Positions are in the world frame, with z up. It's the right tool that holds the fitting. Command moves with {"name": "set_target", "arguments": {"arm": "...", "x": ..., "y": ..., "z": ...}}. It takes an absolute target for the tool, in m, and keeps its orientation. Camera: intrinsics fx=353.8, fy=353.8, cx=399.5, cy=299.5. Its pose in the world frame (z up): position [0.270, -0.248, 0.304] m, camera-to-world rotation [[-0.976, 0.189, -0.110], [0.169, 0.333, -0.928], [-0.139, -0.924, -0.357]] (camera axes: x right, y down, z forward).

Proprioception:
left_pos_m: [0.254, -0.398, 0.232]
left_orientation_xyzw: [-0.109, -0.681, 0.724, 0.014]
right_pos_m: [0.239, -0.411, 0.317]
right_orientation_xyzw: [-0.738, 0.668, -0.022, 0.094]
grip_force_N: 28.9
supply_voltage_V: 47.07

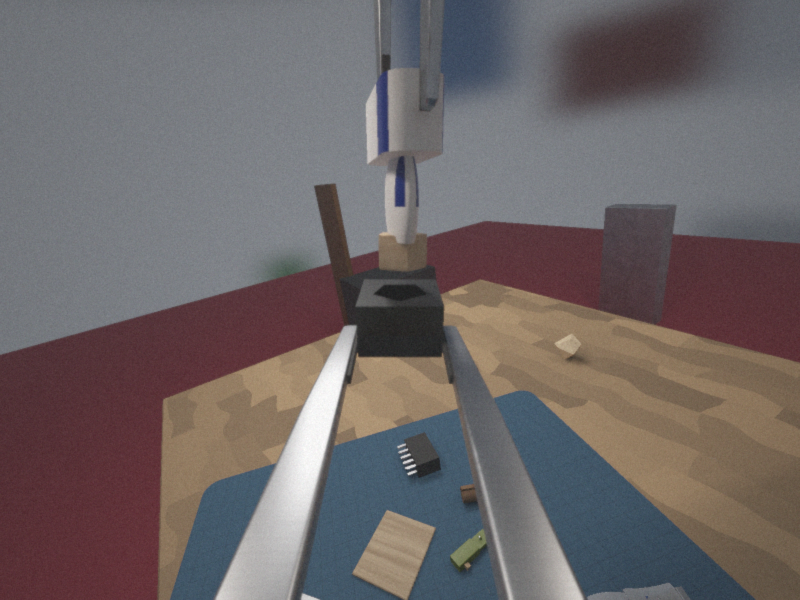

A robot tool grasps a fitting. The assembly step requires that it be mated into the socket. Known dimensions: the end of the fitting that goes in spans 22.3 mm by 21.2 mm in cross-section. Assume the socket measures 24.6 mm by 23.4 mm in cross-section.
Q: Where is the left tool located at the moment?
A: [0.254, -0.398, 0.232]
